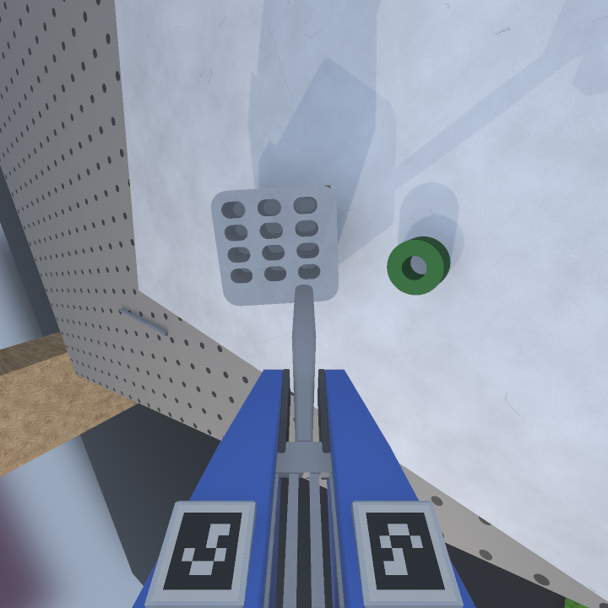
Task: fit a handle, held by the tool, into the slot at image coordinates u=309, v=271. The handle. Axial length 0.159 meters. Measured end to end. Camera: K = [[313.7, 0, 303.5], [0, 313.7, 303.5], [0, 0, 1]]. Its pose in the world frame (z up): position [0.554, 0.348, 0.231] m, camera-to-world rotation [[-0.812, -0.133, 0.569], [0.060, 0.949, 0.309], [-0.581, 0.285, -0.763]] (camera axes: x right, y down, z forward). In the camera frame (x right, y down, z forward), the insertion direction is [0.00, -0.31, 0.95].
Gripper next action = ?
Tilt the handle's tail end 8° toward the top of the picture, pivoting on its leading end. Roll it 3° anticlockwise, as seen from its tail end. Shift the handle 3.4 mm to the right and 8.5 mm toward the top of the picture. Then slide it straight in.
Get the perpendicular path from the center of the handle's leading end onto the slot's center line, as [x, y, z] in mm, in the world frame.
[-3.2, -8.3, -2.3]
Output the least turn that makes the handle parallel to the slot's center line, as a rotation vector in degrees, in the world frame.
[6, -1, 4]
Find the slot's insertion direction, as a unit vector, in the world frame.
[0.59, 0.00, -0.81]
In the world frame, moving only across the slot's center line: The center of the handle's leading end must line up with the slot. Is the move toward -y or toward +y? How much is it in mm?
8.3 mm -y
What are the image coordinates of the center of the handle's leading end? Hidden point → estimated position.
(303, 287)
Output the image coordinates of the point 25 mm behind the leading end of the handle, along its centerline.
(303, 304)
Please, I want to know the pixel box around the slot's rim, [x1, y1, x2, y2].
[297, 264, 320, 279]
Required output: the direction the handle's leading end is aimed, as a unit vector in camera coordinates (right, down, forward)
[0.00, -0.43, 0.90]
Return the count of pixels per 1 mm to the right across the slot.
1.5
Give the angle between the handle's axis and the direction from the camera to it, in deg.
23
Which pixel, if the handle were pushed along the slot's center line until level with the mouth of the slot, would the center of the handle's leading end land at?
(303, 284)
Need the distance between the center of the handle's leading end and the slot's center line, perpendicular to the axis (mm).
9.2
